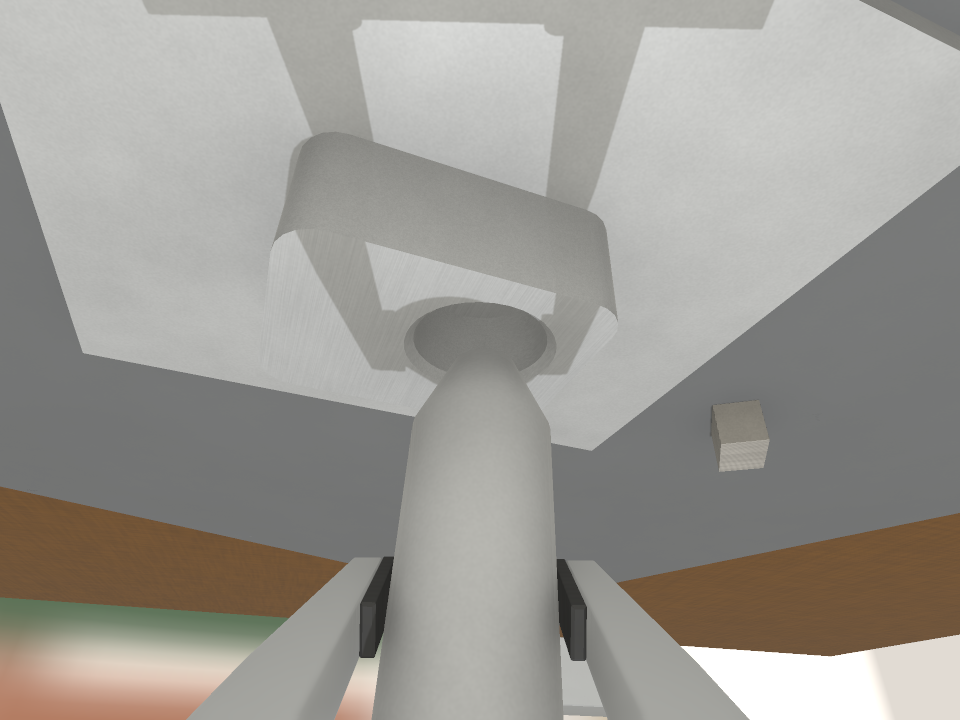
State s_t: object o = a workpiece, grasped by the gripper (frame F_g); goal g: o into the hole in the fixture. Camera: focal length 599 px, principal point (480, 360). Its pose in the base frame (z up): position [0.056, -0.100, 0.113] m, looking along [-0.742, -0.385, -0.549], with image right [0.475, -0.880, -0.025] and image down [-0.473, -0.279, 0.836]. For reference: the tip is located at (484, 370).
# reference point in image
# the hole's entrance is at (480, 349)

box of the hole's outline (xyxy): [413, 308, 547, 384]
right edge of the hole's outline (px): (547, 351)
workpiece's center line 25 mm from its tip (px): (479, 460)
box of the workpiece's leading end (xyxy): [452, 348, 516, 390]
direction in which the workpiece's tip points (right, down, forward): [0.04, -0.75, 0.66]
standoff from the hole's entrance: 1.2 mm
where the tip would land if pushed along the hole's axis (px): (484, 365)
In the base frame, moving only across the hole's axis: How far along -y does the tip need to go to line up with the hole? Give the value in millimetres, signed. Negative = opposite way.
-4.1
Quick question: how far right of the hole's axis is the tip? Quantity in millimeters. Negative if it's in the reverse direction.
1.1
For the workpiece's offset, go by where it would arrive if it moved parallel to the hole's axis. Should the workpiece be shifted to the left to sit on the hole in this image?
Yes
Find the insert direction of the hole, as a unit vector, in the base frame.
[0.00, 0.00, -1.00]
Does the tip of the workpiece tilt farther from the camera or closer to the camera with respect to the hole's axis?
farther
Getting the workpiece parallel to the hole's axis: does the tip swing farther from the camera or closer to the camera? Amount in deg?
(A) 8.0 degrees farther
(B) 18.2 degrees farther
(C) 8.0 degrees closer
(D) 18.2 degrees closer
C
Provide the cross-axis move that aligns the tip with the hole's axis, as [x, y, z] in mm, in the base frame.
[5.5, 4.1, 0.0]
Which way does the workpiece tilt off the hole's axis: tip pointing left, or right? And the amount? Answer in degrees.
1.0 degrees right
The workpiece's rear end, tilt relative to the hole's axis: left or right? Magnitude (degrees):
1.0 degrees left
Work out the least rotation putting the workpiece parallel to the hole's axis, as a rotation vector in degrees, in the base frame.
[5, -7, 0]
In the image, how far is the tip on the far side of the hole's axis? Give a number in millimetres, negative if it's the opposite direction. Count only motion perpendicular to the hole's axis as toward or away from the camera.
6.8
